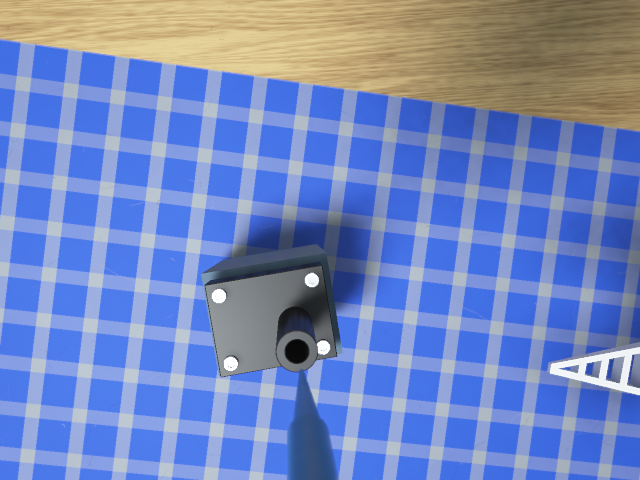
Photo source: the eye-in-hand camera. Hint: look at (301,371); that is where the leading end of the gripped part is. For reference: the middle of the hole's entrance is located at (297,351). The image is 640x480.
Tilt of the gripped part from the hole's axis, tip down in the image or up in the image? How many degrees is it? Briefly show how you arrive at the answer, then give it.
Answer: Tip at (301,371)
50 mm back along its center line: (308,439)
If it were straight, that would be at (308,441)
The difference has a component of 1.5 px up in the image
At about 5.21 px/mm, that's 1.5 / 5.21 = 0.3 mm
Its rear end leans asin(0.3 / 50) = 0° that way
So: 0°

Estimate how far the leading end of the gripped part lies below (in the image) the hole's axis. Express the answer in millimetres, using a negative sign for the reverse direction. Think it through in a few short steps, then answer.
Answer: Tip at (301,371), hole at (297,351)
Gap along the axis ≈ 34.0 mm
Pushed straight in, it lands at (299,344)
Its miss has a component of 7.1 px up in the image
Scale that way ≈ 2.96 px/mm
Offset = 7.1 / 2.96 = 2.4 mm
So: -2.4

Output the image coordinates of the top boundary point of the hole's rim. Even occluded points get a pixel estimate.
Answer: (296,338)

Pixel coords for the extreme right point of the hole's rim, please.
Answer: (309,351)

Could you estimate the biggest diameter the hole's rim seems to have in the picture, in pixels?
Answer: 25 px

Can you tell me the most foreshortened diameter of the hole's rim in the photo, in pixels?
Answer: 25 px

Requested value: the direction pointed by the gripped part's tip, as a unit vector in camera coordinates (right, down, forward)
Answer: [-0.06, -0.02, 1.00]

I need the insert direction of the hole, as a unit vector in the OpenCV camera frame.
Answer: [-0.06, -0.03, 1.00]
